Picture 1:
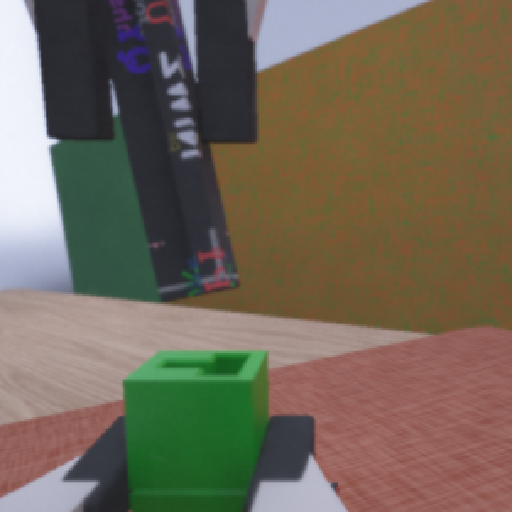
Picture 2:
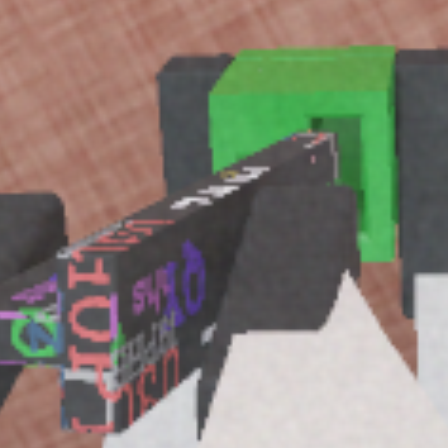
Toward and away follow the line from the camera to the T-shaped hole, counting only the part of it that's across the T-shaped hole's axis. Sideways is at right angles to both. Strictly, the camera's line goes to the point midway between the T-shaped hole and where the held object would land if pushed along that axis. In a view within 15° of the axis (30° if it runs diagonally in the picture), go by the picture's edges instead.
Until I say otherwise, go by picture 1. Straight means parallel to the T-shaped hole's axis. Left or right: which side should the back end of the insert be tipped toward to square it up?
Right
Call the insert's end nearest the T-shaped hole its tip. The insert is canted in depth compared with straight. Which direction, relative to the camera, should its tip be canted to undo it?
Away from the camera
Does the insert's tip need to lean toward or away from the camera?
It needs to lean away from the camera.
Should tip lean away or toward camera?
away
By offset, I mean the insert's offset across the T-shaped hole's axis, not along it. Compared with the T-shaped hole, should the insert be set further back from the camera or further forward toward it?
Further forward
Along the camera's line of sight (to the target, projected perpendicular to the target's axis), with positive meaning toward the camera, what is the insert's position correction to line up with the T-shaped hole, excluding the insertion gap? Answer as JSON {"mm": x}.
{"mm": 2.4}
